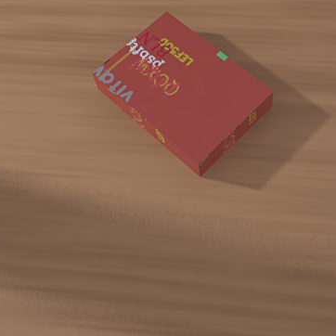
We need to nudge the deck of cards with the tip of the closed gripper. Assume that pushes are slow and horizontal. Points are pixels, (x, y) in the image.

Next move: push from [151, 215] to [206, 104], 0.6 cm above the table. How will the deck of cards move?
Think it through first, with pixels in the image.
In the image, it goes mostly up.
The center of mass is at [182, 90].
The push's line passes right of the center of mass.
Pushing up, right of the center of mass, turns it counterclockwise.
Answer: It slides, and turns counterclockwise by about 25° (seen from above).
